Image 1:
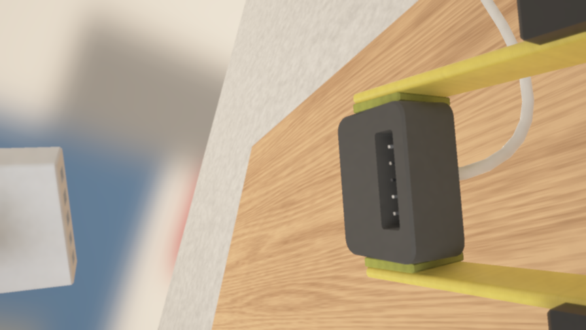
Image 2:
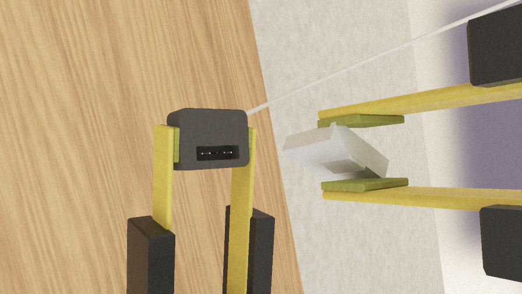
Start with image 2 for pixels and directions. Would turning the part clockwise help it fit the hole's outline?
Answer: No.

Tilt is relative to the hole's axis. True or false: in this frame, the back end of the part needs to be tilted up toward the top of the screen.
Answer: False

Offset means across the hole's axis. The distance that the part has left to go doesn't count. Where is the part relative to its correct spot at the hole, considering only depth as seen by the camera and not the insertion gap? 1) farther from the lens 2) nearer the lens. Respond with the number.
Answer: 2

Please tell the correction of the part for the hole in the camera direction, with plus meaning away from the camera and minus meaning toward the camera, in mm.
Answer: +3.1 mm

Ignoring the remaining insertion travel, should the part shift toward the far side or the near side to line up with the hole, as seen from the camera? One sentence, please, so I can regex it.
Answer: It should shift toward the far side.

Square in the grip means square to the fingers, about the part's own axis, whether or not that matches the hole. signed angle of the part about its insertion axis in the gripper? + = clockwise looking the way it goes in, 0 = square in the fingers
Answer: +31.7°

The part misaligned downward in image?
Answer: Yes
